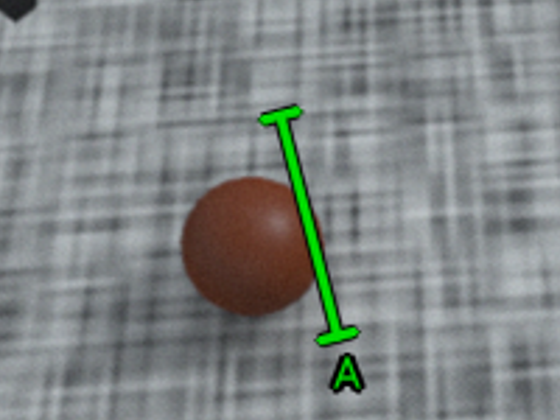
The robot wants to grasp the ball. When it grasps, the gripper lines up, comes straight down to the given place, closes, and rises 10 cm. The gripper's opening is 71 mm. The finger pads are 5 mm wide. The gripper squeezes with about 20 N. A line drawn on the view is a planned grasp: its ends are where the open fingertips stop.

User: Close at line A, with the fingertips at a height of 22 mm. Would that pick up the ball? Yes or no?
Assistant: No
